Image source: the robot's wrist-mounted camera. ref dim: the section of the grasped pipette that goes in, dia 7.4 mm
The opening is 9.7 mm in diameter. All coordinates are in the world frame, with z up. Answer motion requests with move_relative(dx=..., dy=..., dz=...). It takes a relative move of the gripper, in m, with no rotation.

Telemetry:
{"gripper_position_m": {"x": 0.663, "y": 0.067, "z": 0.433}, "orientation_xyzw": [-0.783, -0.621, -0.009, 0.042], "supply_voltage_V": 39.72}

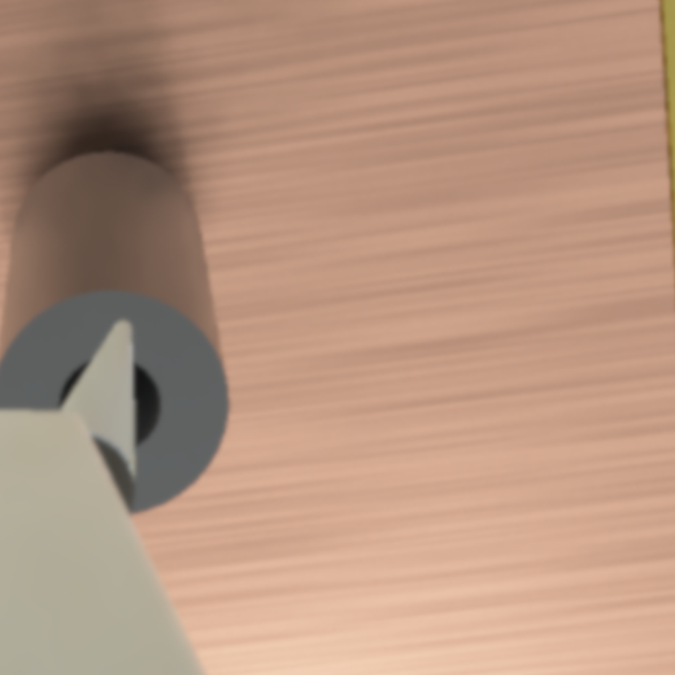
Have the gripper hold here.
move_relative(dx=0.000, dy=0.000, dz=0.000)
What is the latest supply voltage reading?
39.72 V
